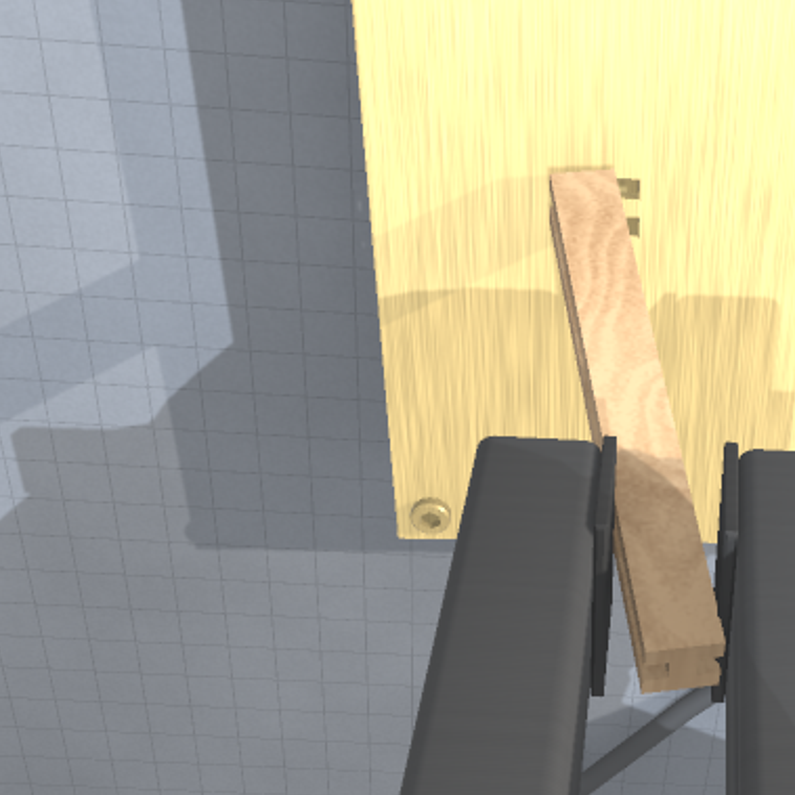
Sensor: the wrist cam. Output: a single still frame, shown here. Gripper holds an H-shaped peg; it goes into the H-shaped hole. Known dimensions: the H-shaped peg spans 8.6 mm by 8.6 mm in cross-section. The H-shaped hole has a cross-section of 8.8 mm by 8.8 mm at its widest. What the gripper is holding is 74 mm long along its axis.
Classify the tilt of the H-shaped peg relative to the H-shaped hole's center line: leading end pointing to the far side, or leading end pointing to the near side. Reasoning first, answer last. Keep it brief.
Leading end at (581, 195)
50 mm back along its center line: (644, 490)
If it were straight, that would be at (575, 424)
The difference has a component of 74.7 px to the far side
At about 6.89 px/mm, that's 74.7 / 6.89 = 10.8 mm
Its rear end leans asin(10.8 / 50) = 12° that way, so its leading end points to the near side
=> Near side
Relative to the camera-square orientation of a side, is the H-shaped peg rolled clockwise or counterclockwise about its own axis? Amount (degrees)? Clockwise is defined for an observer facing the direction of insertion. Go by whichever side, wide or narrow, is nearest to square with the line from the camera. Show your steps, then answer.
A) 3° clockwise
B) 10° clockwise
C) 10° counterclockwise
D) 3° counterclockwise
Across its leading end, its midline runs from (549, 198) to (613, 193)
Square to the camera, that would run from (550, 202) to (612, 189)
So it's rolled about 10° clockwise
=> B
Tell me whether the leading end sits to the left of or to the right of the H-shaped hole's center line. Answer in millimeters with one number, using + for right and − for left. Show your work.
Leading end at (581, 195), H-shaped hole at (606, 208)
Gap along the axis ≈ 1.8 mm
Pushed straight in, it lands at (581, 189)
Its miss has a component of 25.0 px left
Scale that way ≈ 7.4 px/mm
Offset = 25.0 / 7.4 = 3.4 mm
=> -3.4
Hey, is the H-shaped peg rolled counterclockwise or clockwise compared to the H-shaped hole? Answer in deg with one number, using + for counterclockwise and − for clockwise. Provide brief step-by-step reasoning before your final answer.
Across its leading end, its midline runs from (549, 198) to (613, 193)
Matched to the H-shaped hole, that would run from (549, 198) to (613, 193)
So it's rolled about 0°
=> 0
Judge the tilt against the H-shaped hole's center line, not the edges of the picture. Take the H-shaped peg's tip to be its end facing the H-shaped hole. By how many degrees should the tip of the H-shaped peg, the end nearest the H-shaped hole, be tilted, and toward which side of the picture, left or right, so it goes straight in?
9° to the right
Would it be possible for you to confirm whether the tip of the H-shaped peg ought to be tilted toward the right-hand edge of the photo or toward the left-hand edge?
It ought to be tilted toward the right-hand edge.
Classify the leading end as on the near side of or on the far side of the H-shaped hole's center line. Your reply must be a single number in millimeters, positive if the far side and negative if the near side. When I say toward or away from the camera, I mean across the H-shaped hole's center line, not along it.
-2.8
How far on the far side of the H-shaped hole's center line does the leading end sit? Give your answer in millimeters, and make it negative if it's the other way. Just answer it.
-2.8
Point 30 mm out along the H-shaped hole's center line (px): (605, 334)
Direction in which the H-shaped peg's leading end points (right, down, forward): [-0.18, -0.79, 0.59]
